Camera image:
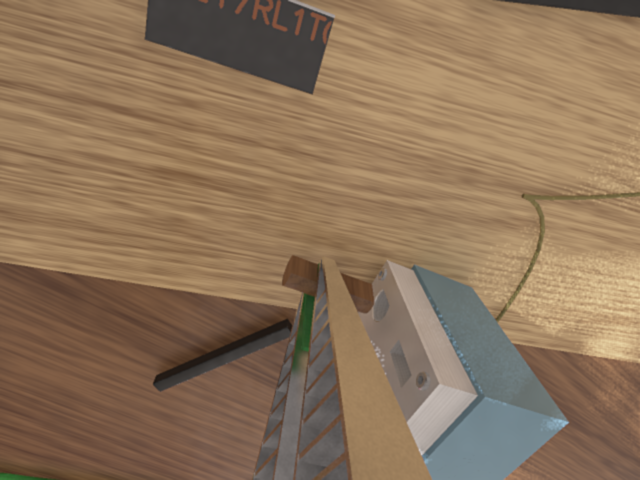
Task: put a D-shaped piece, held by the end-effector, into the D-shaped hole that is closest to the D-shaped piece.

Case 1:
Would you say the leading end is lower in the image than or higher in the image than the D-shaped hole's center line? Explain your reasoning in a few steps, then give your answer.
Leading end at (368, 298), D-shaped hole at (380, 305)
Gap along the axis ≈ 8.1 mm
Pushed straight in, it lands at (384, 304)
Its miss has a component of 1.9 px toward the top of the picture
Scale that way ≈ 2.18 px/mm
Offset = 1.9 / 2.18 = 0.9 mm
Answer: higher
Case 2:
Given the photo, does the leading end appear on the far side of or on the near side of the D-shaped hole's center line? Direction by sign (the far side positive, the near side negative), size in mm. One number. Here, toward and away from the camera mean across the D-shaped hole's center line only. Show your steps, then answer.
Leading end at (368, 298), D-shaped hole at (380, 305)
Gap along the axis ≈ 8.1 mm
Pushed straight in, it lands at (384, 304)
Its miss has a component of 2.7 px to the near side
Scale that way ≈ 1.0 px/mm
Offset = 2.7 / 1.0 = 2.7 mm
Answer: -2.7
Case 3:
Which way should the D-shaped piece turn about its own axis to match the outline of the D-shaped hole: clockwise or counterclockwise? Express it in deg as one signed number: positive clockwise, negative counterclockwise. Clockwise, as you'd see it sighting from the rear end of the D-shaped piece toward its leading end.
-10
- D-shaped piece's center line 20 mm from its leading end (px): (329, 284)
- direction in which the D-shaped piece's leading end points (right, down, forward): [0.90, 0.35, 0.27]
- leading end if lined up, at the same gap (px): (365, 299)
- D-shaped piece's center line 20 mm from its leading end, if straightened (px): (329, 284)
